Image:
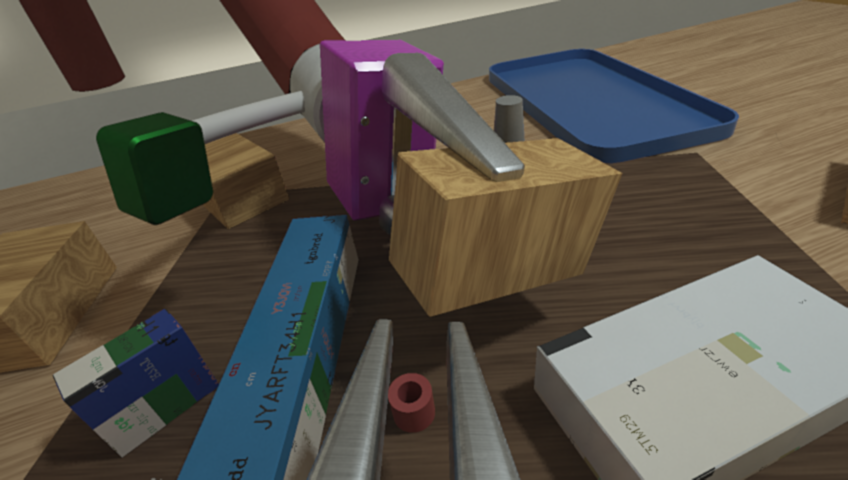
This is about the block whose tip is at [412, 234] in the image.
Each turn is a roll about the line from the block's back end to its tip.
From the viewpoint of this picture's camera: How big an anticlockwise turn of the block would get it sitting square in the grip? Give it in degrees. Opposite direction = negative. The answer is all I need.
0.0

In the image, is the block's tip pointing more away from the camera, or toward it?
toward
